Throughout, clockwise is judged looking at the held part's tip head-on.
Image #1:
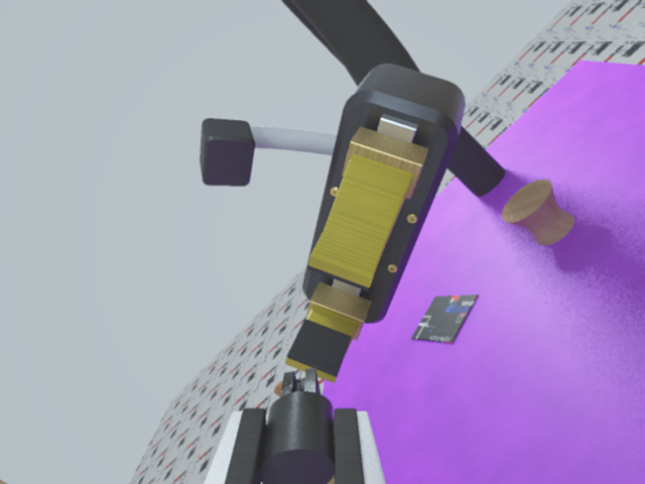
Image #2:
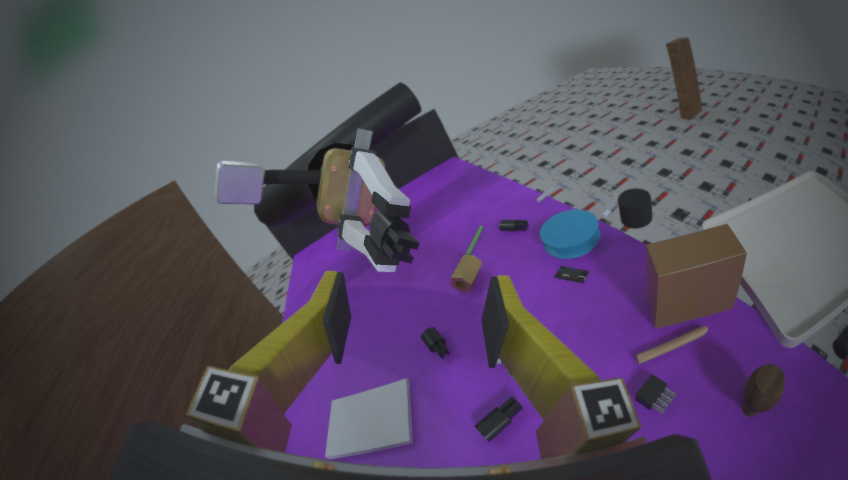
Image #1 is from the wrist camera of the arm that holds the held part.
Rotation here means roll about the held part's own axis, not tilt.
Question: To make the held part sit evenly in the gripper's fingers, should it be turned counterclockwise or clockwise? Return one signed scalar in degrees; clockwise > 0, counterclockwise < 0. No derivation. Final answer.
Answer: -10

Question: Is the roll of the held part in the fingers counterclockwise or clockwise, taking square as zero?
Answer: clockwise
